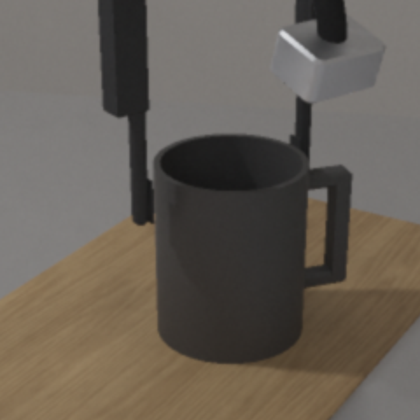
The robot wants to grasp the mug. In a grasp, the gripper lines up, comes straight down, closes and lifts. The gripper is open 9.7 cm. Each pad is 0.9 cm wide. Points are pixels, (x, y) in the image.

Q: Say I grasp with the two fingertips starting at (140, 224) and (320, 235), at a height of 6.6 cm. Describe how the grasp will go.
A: It's held firmly, and lifts cleanly.
